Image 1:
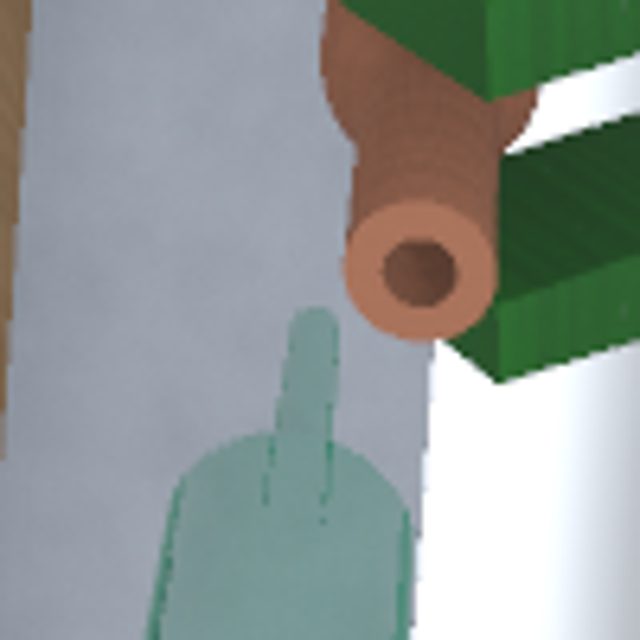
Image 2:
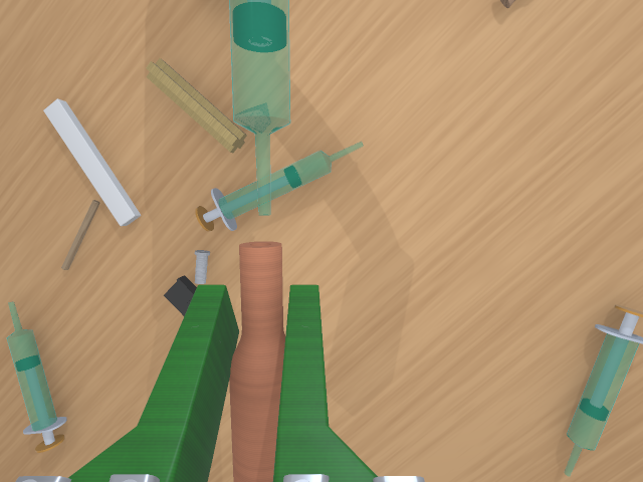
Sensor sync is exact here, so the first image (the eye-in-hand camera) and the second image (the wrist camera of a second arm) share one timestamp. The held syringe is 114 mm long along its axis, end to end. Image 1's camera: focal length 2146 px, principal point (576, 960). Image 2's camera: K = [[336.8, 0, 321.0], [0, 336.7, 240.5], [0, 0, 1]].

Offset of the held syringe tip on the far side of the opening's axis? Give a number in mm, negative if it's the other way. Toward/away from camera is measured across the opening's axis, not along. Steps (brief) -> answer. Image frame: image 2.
Image 2: tip at (264, 214), opening at (260, 244)
Image 1: tip at (316, 327), opening at (419, 273)
Let g be the gap along the axis, d the offset away from image 2's camera, and s the offset to the right in image 2
s ≈ 1.2 mm
In image 2 it looks 8.1 mm out along the axis: 0.99 g + 0.15 d = 8.1
In image 1 it looks -6.9 mm across the axis (right is positive): -0.96 d - 0.28 s = -6.9
Solving: g = 7.1 mm, d = 6.8 mm
Final answer: 6.8

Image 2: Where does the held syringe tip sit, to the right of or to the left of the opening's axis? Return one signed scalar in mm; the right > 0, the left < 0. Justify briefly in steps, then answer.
Tip at (264, 214), opening at (260, 244)
Gap along the axis ≈ 7.2 mm
Pushed straight in, it lands at (265, 240)
Its miss has a component of 4.6 px to the right
Scale that way ≈ 3.76 px/mm
Offset = 4.6 / 3.76 = 1.2 mm
Final answer: 1.2
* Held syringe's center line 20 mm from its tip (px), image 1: (296, 493)
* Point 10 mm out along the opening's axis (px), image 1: (415, 347)
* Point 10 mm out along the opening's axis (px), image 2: (259, 205)
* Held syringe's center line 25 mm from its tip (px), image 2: (262, 121)
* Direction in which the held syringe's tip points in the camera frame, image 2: [0.00, 0.99, 0.14]
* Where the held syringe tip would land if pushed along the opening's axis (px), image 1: (322, 274)
